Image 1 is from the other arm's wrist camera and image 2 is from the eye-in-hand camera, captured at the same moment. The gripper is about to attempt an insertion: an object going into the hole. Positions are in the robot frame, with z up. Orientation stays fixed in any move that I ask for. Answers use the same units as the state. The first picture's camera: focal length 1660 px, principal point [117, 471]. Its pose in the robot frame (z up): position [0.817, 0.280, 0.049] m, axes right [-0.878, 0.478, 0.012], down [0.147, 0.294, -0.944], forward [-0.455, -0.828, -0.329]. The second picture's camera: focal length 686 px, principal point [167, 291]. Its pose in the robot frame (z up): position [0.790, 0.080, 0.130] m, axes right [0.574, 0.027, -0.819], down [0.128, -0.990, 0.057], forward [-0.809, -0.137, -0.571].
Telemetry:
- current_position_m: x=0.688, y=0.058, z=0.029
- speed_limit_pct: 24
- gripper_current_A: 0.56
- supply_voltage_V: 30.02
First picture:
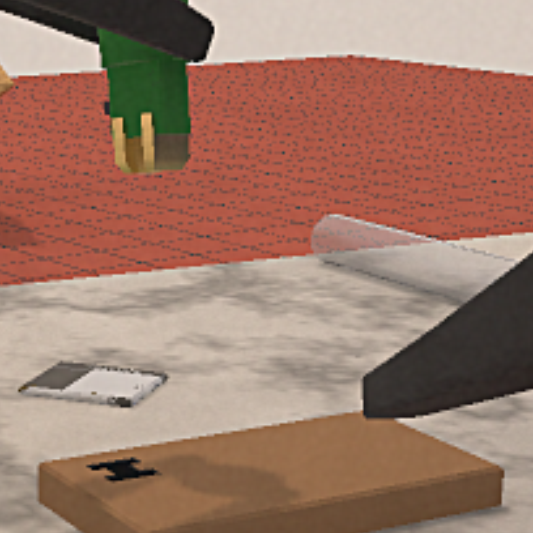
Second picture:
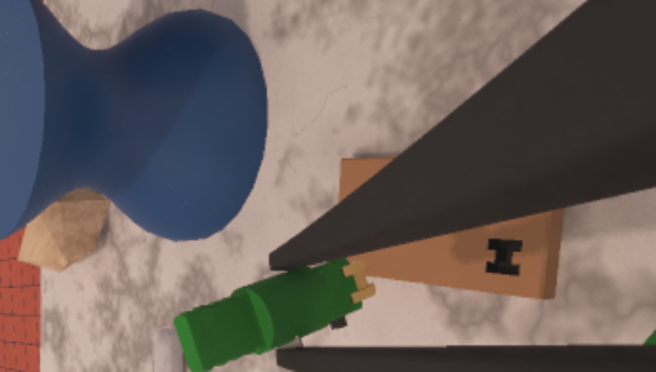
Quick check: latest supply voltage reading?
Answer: 30.02 V
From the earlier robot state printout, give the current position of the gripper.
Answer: x=0.688, y=0.058, z=0.029
